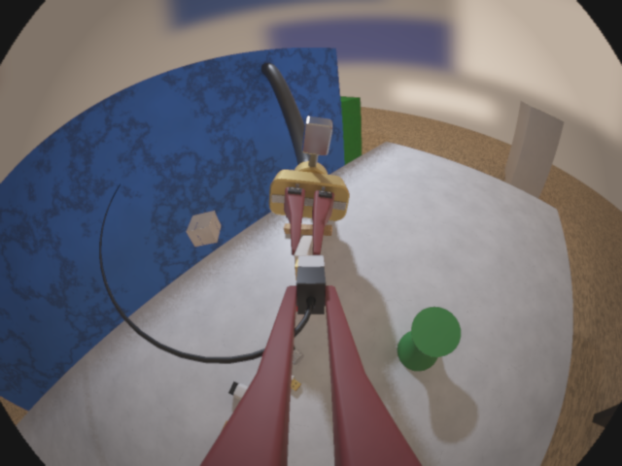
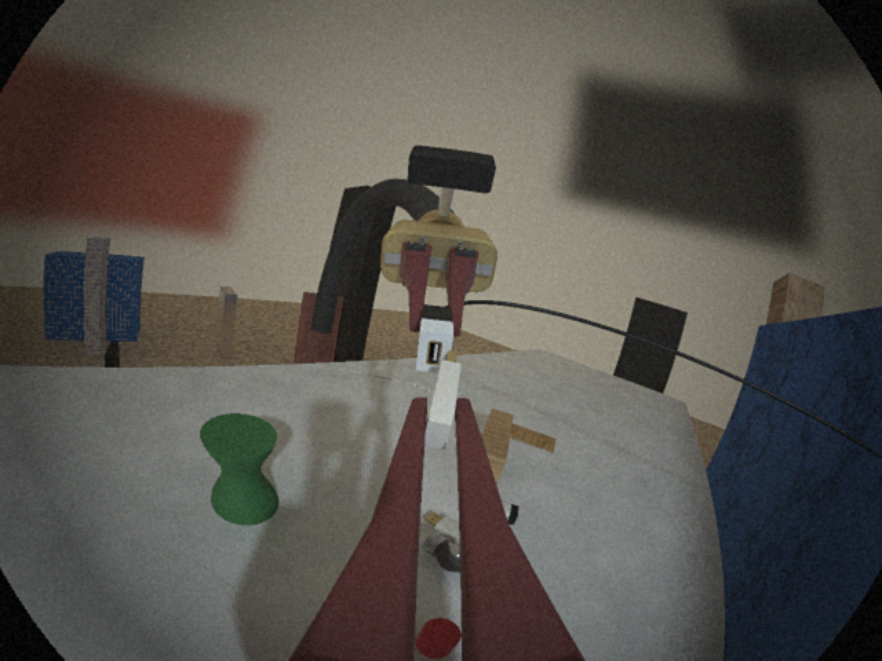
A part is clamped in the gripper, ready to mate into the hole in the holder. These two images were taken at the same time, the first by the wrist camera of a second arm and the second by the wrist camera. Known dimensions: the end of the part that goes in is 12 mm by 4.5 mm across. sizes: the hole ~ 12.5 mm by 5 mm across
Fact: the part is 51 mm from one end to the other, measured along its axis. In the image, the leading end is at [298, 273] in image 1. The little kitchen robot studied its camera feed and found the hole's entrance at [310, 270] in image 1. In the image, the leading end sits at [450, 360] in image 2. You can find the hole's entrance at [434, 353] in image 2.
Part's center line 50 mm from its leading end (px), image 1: [307, 244]
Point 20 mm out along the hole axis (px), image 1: [310, 256]
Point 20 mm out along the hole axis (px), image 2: [432, 378]
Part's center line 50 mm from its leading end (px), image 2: [436, 434]
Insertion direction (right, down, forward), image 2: [0.01, -0.49, 0.87]
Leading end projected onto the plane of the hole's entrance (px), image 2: [450, 359]
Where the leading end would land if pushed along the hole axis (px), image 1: [298, 274]

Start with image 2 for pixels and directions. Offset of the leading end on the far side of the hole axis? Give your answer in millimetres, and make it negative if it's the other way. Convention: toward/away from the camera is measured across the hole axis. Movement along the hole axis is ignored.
3.9

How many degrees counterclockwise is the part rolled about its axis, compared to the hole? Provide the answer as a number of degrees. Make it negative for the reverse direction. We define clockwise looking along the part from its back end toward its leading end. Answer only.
-2

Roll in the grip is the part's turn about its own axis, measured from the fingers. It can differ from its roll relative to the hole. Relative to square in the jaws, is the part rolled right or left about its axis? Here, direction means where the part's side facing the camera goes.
Right

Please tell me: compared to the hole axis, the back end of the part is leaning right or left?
Left

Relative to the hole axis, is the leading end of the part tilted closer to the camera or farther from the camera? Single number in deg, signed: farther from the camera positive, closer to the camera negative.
0

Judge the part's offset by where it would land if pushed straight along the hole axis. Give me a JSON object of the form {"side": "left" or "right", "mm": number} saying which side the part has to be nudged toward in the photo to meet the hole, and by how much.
{"side": "left", "mm": 8.5}

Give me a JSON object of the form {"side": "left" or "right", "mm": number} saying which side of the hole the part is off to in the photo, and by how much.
{"side": "right", "mm": 8.5}
